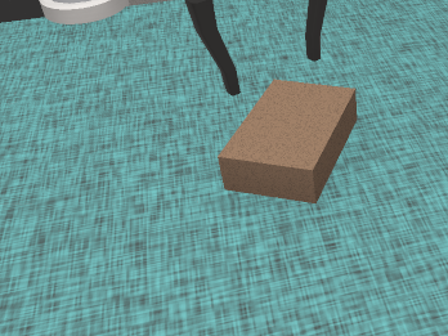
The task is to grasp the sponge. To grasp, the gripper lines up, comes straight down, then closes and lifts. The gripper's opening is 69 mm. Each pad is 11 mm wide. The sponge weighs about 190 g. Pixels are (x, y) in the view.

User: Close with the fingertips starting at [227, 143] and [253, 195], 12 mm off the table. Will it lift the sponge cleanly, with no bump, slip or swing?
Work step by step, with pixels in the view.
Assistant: Way in: clear.
The fingers overlap it by 18 mm from their tips.
They meet a corner or a slope.
That's too steep for friction to hold.
Answer: No.
